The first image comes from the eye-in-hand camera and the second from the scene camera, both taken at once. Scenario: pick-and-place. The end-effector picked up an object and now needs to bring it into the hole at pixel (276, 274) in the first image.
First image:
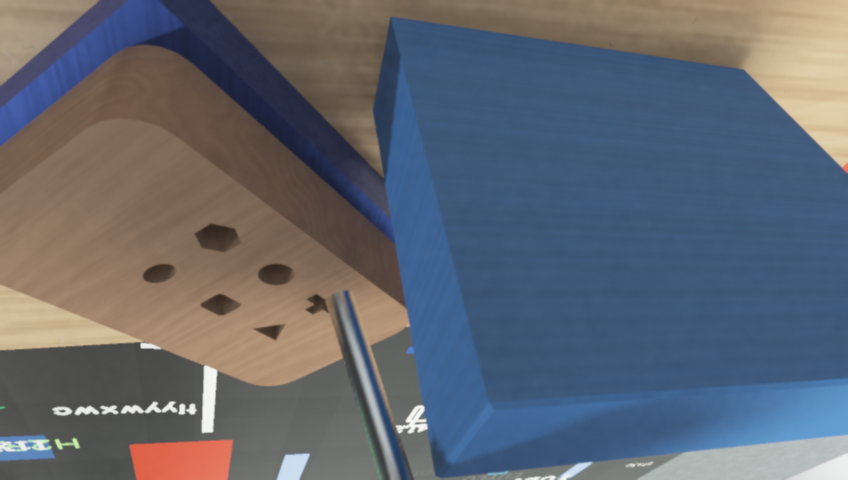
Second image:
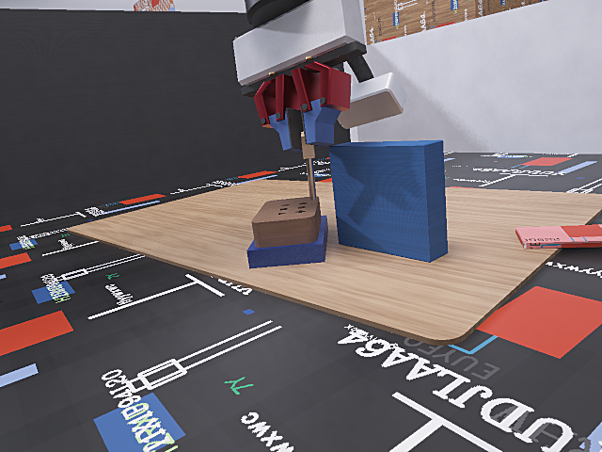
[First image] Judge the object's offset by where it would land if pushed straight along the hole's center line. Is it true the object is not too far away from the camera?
Yes
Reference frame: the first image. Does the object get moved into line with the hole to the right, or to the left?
left
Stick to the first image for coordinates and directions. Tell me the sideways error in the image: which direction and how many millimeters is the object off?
Right, 11.5 mm
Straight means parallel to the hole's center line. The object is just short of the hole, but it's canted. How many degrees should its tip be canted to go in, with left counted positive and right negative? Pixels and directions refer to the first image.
-13°
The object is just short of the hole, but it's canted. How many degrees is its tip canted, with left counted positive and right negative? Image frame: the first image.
+13°
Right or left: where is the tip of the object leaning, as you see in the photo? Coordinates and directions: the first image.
left
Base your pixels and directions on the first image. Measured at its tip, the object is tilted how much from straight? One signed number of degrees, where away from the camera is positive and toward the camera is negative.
-12°
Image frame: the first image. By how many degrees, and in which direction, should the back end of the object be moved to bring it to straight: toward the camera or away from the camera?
12°, toward the camera
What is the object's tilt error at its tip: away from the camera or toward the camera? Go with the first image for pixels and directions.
The tip is off by 12° toward the camera.
